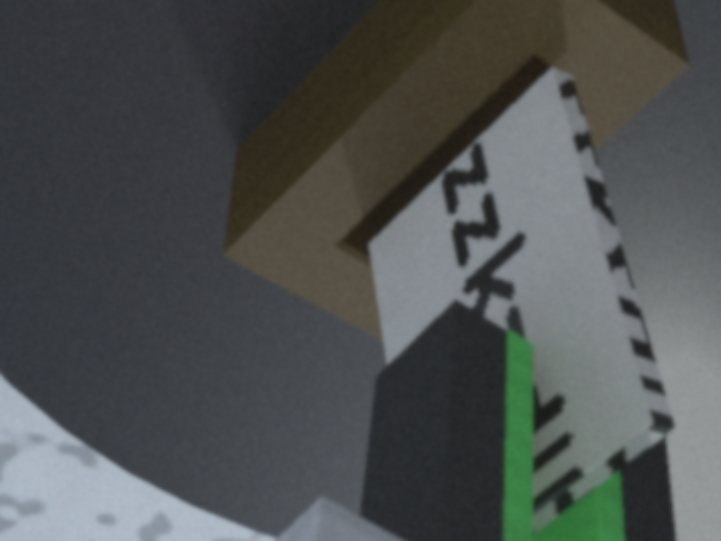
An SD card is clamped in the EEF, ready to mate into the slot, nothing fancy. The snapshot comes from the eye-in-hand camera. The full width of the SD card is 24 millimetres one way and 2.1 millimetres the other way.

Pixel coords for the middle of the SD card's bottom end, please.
(466, 161)
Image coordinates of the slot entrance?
(447, 164)
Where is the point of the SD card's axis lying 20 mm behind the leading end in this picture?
(510, 368)
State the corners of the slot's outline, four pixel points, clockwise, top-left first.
(340, 244), (534, 58), (563, 77), (368, 260)
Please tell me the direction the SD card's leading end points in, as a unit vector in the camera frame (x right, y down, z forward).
[-0.16, -0.70, 0.69]
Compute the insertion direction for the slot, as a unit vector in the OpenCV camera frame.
[-0.04, -0.60, 0.80]
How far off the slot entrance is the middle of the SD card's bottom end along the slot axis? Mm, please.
0.8 mm
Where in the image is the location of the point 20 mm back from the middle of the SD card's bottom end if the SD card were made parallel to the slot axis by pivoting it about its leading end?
(476, 344)
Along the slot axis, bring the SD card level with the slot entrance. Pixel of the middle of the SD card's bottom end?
(465, 155)
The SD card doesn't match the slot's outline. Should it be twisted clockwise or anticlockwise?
clockwise
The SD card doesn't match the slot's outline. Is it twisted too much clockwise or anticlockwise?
anticlockwise
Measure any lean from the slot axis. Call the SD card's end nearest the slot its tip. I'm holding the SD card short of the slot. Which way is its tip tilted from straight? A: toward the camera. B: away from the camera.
A
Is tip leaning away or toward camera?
toward
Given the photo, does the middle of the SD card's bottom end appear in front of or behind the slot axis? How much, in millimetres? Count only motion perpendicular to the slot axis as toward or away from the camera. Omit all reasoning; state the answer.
0.8 mm in front
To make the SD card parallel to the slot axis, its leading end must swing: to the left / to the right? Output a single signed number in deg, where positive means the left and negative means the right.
-7
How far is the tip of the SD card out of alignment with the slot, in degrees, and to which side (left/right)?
7 degrees, left
